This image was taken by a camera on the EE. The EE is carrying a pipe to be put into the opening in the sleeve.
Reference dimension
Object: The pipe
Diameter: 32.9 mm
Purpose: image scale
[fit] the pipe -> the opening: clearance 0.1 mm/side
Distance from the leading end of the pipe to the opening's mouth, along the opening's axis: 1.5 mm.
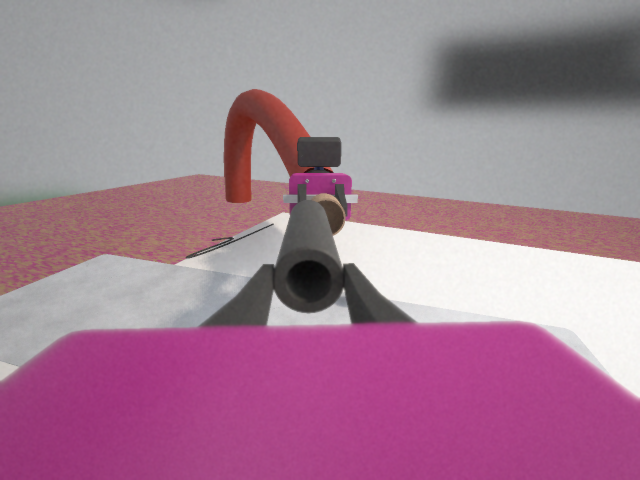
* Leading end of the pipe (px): (308, 218)
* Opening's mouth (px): (325, 218)
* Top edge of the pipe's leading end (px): (308, 199)
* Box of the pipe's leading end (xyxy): [290, 200, 326, 235]
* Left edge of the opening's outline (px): (307, 218)
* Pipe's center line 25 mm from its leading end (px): (308, 224)
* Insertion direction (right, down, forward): [-0.04, -0.28, 0.96]
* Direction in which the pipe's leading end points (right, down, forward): [-0.04, -0.28, 0.96]
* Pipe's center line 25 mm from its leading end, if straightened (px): (308, 224)
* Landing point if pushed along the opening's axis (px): (308, 217)
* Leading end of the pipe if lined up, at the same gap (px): (325, 218)
